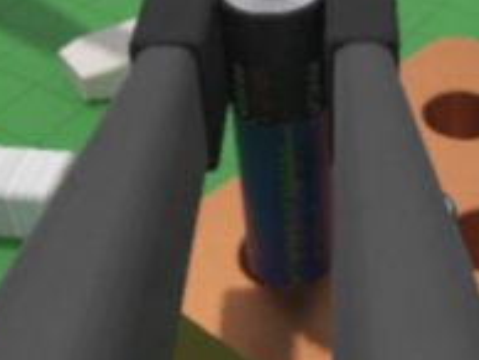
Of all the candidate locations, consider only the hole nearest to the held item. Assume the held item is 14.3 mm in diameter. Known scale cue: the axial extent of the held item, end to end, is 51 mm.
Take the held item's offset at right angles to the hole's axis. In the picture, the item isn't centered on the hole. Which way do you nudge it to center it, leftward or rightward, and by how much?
Leftward, 0.8 mm
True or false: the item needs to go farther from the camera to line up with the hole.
True
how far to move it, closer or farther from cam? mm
farther, 3.7 mm
